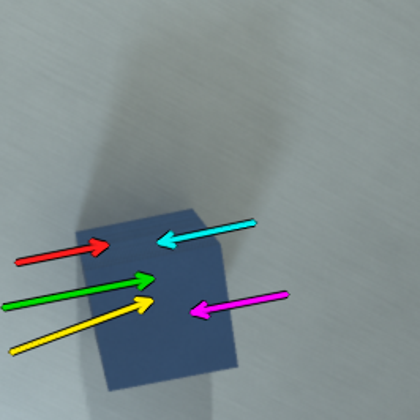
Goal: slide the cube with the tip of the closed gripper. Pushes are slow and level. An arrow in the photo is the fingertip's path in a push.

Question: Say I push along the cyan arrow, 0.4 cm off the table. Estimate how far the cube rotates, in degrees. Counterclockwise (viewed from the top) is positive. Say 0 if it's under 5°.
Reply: 28
